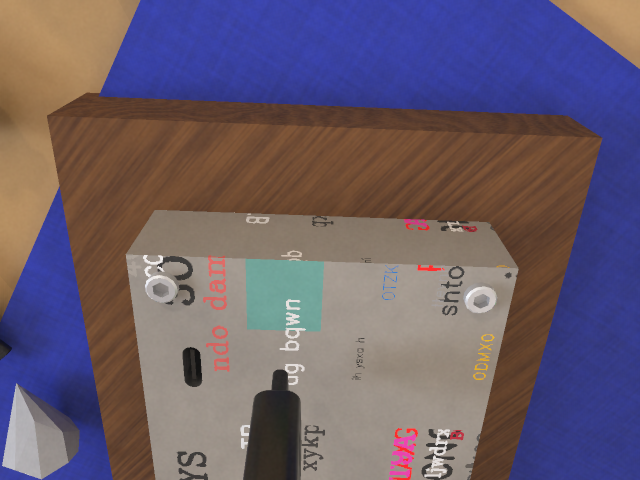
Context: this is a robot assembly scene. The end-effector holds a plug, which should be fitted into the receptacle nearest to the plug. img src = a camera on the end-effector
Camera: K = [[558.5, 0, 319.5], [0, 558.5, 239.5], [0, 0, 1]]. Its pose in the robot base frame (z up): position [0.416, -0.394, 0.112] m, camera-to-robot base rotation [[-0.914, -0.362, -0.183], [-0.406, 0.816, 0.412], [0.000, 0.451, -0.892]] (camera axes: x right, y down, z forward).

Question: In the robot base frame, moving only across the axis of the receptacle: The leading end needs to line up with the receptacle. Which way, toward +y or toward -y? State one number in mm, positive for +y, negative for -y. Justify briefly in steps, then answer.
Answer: Move to the right ≈ -15.5 mm, along [-0.98, -0.19, 0.00]
Move away from the viewer ≈ 4.9 mm, along [-0.19, 0.98, 0.00]
y: -15.5 × -0.19 + 4.9 × 0.98 = 7.7 mm
Answer: 7.7
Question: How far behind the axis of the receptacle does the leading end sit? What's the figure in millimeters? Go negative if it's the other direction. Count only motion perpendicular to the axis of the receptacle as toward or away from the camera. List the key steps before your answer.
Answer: Leading end at (281, 386), receptacle at (192, 367)
Gap along the axis ≈ 6.5 mm
Pushed straight in, it lands at (283, 361)
Its miss has a component of 21.9 px toward the viewer
Scale that way ≈ 4.44 px/mm
Offset = 21.9 / 4.44 = 4.9 mm
Answer: -4.9
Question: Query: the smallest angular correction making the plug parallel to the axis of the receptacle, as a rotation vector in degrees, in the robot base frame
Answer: [4, 2, 0]
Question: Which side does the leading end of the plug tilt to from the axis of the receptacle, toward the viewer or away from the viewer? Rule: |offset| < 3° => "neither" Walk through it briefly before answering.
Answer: Leading end at (281, 386)
10 mm back along its center line: (277, 435)
If it were straight, that would be at (276, 432)
The difference has a component of 3.7 px away from the viewer
At about 4.92 px/mm, that's 3.7 / 4.92 = 0.8 mm
Its back end leans asin(0.8 / 10) = 5° that way, so its leading end points toward the viewer
Answer: Toward
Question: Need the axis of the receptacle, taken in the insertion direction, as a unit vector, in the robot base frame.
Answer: [0.00, 0.00, -1.00]
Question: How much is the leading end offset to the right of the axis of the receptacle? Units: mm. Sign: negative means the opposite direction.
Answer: 15.5
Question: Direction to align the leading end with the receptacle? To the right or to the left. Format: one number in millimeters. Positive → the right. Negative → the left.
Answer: -15.5
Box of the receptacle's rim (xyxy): [182, 347, 202, 386]
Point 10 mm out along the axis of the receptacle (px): (179, 407)
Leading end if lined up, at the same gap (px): (184, 392)
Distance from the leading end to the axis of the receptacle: 16.3 mm
